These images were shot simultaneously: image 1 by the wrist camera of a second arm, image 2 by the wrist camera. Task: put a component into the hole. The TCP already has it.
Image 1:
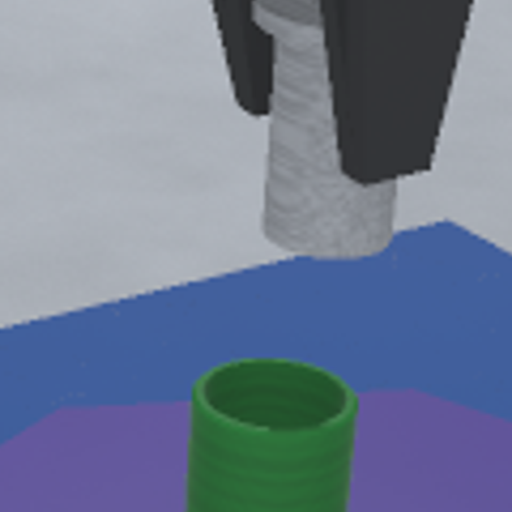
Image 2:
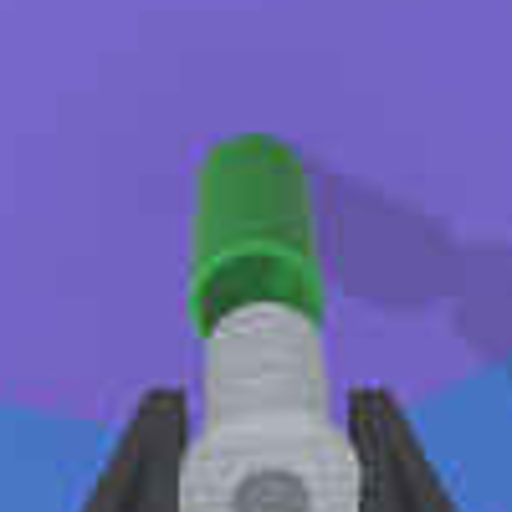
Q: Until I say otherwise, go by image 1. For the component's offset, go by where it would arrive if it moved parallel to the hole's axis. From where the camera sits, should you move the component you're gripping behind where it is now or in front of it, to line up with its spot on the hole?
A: In front

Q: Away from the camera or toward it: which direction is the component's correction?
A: Toward the camera.

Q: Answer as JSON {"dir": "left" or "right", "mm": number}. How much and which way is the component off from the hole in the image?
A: {"dir": "right", "mm": 3.9}

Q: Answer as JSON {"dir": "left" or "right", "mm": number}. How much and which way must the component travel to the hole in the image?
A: {"dir": "left", "mm": 3.9}

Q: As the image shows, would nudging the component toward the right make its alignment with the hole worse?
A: Yes
